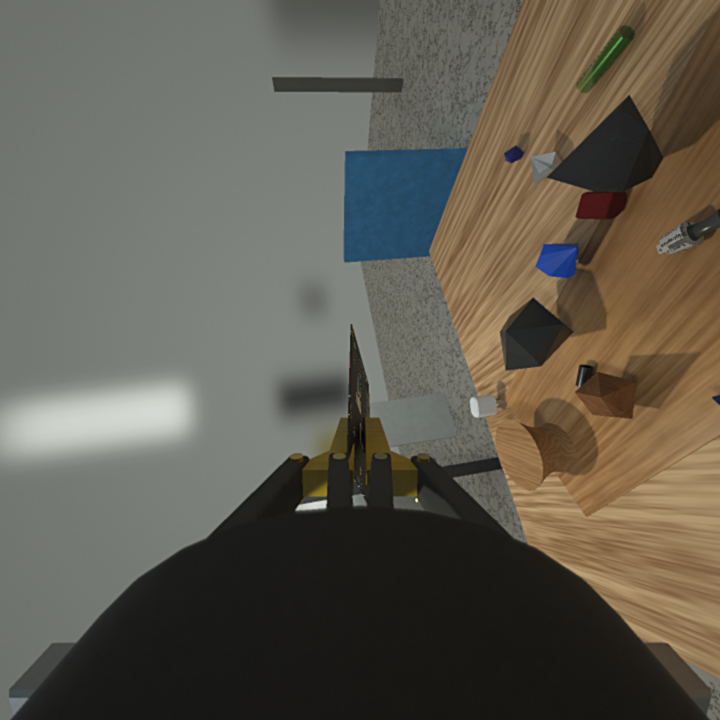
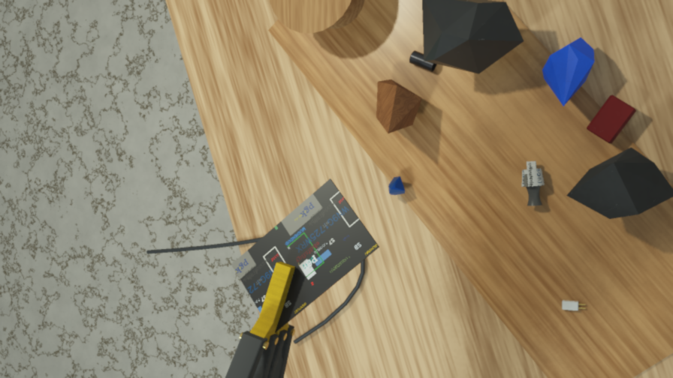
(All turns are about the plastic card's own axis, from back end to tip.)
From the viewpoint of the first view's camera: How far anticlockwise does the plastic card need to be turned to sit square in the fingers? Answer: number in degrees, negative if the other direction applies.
-11.7

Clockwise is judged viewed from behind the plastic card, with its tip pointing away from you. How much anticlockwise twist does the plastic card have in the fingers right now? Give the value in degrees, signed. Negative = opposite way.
+11.7

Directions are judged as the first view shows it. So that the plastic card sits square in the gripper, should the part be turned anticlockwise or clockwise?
clockwise

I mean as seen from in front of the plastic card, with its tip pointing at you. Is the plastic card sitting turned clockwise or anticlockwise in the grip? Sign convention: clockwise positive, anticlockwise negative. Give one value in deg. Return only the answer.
+11.7
